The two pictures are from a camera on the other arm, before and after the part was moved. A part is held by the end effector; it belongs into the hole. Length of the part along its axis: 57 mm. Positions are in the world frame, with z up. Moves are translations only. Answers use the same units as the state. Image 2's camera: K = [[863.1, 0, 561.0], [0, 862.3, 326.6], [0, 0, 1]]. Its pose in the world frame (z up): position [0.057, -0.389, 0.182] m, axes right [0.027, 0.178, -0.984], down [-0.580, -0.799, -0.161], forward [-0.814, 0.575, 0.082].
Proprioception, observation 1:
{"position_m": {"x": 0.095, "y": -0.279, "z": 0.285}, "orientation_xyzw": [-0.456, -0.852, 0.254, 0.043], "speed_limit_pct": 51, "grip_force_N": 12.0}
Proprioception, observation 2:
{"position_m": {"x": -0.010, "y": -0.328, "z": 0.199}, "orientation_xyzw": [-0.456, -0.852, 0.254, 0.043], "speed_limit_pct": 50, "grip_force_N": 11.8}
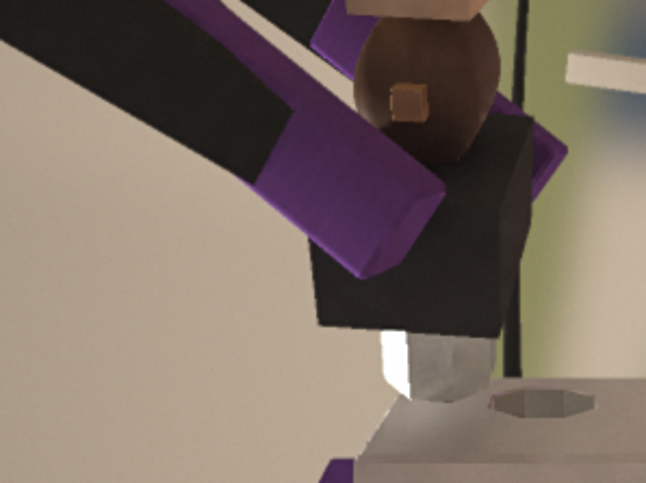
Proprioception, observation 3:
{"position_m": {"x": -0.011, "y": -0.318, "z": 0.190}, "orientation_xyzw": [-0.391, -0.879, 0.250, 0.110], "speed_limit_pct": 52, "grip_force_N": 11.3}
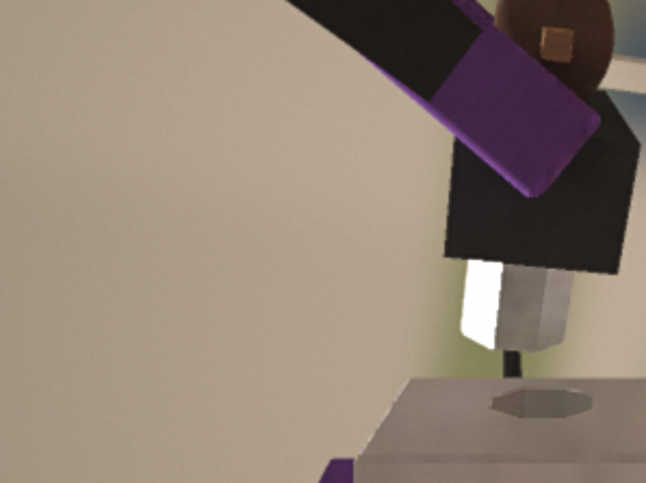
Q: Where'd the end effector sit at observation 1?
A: {"x": 0.095, "y": -0.279, "z": 0.285}

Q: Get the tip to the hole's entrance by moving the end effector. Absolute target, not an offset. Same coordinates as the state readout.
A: {"x": -0.020, "y": -0.322, "z": 0.185}
